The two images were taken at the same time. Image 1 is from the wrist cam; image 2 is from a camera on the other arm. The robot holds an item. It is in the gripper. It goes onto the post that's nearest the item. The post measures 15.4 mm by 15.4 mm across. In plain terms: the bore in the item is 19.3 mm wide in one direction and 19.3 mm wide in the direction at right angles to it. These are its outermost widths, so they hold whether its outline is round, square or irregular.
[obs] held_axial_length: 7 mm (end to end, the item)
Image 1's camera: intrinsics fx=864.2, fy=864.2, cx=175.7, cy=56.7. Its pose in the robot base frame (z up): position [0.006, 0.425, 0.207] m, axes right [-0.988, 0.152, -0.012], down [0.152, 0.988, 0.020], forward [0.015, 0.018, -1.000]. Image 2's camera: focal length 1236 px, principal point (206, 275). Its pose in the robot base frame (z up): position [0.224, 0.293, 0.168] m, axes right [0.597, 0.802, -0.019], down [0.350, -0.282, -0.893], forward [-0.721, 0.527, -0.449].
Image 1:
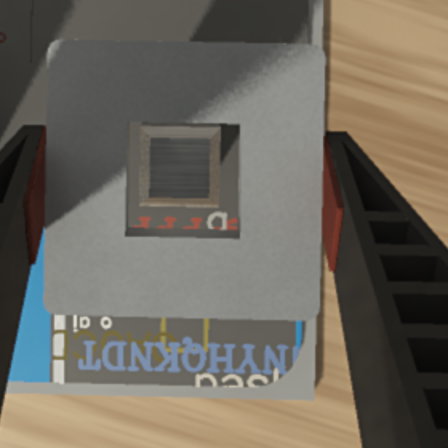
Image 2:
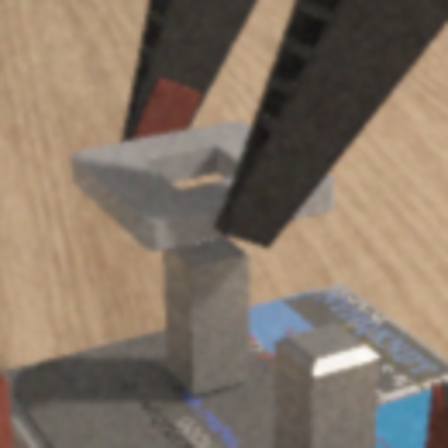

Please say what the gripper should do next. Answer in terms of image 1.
It's lined up and straight, so guide it straight on.
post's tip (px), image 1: (179, 168)
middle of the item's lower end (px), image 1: (183, 173)
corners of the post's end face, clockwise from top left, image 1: (150, 137), (210, 138), (209, 198), (149, 197)
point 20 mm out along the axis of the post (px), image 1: (178, 186)
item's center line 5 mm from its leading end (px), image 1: (183, 178)
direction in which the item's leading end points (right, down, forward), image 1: [0.01, -0.02, 1.00]
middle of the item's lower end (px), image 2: (199, 195)
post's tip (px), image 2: (205, 241)
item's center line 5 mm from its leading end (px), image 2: (198, 175)
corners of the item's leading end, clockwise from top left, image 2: (69, 180), (240, 146), (338, 210), (149, 254)
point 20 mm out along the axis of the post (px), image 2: (203, 162)
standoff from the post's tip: 12 mm
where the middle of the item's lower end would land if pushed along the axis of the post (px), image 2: (200, 240)
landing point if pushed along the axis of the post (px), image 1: (184, 164)
